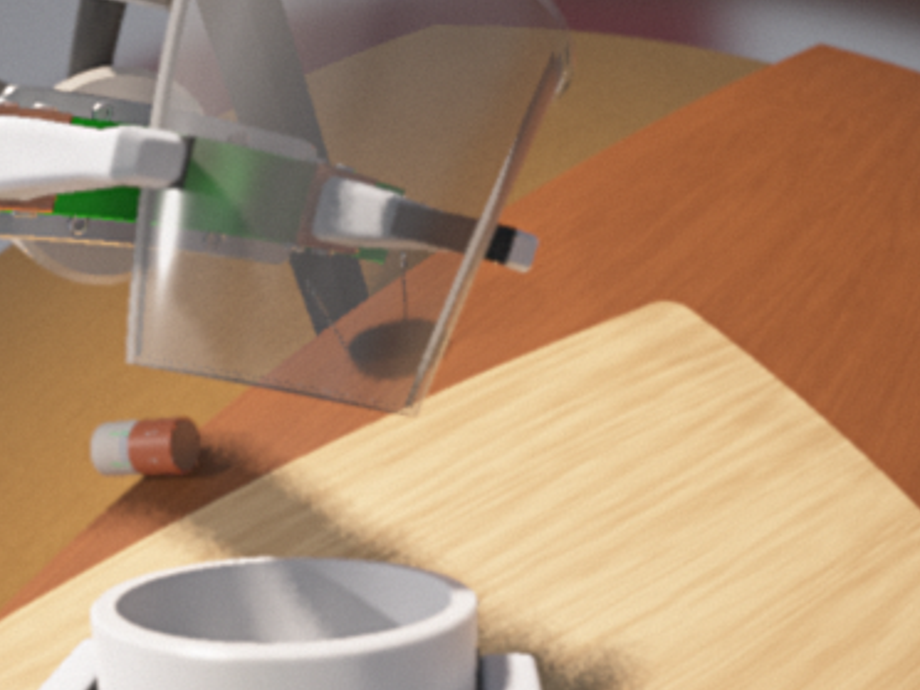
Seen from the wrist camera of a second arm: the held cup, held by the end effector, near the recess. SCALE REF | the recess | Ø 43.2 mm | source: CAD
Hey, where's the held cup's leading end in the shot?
x=272, y=387

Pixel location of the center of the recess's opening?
x=284, y=592

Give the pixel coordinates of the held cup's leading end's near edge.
x=268, y=388

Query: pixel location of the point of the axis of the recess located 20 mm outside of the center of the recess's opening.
x=282, y=432

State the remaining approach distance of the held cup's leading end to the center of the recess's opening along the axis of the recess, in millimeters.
26.2 mm

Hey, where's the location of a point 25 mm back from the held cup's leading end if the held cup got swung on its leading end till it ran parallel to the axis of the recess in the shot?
x=278, y=214

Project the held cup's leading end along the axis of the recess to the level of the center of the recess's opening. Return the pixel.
x=273, y=573

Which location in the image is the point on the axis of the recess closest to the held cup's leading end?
x=282, y=381

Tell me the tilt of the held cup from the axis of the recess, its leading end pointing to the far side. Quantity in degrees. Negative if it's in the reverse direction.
4

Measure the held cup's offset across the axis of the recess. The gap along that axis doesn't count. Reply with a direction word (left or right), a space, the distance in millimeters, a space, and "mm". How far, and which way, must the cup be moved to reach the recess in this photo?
right 1.3 mm

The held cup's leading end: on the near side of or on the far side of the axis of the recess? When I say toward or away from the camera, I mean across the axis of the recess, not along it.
far side

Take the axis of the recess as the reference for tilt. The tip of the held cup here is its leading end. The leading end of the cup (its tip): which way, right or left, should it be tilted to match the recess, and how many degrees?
Right, 11°
